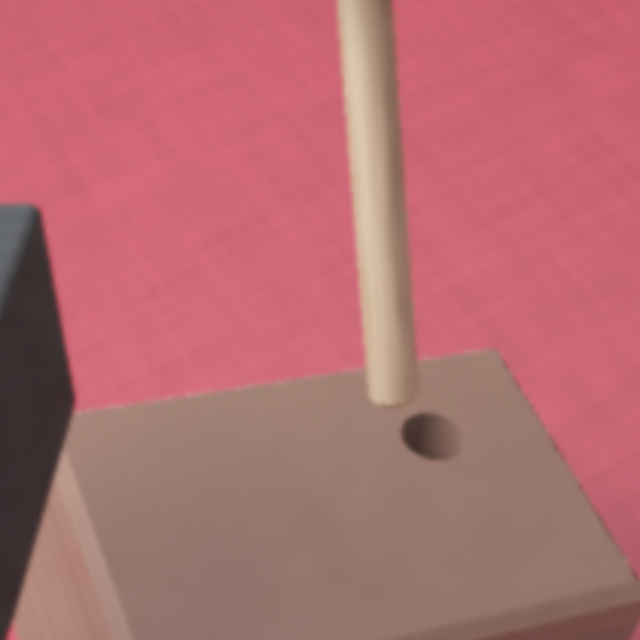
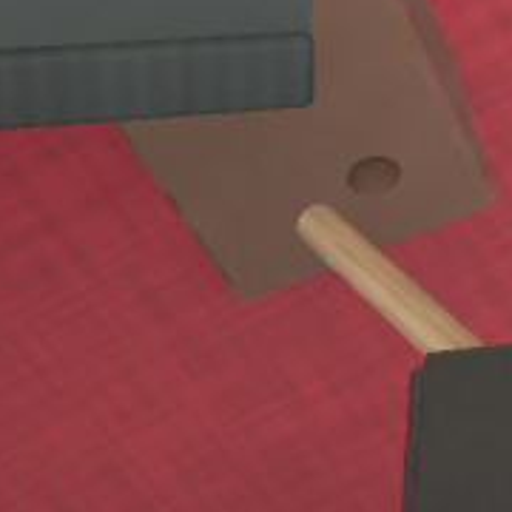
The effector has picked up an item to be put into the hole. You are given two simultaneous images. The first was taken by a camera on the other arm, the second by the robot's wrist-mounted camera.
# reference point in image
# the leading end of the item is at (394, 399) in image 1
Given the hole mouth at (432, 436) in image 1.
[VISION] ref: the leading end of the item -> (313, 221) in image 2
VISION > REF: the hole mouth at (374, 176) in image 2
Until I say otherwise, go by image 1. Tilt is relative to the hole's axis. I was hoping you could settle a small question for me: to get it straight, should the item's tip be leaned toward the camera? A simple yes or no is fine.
No

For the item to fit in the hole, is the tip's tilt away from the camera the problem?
No

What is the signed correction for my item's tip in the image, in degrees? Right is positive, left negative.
-19°

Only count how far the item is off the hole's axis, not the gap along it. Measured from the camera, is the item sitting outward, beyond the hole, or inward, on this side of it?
Inward

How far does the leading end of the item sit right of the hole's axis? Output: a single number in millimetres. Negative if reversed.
-4.2

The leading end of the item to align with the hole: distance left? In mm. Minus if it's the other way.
-4.2
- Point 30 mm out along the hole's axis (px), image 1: (511, 187)
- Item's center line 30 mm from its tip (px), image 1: (369, 51)
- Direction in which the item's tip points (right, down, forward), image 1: [0.05, 0.94, 0.35]
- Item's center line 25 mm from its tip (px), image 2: (444, 341)
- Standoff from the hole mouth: 12.1 mm
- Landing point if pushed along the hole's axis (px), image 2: (299, 141)
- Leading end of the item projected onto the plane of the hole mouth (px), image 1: (367, 494)
